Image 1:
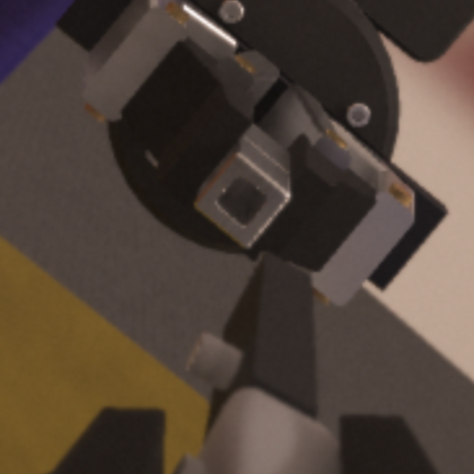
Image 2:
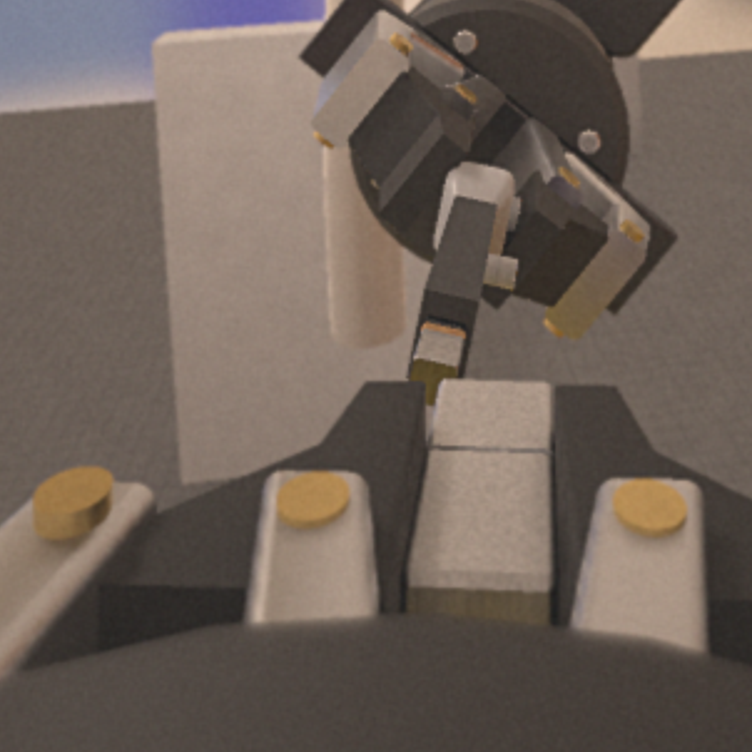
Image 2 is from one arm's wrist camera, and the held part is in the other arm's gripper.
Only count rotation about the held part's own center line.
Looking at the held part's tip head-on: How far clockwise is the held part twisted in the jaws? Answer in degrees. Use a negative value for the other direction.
-27
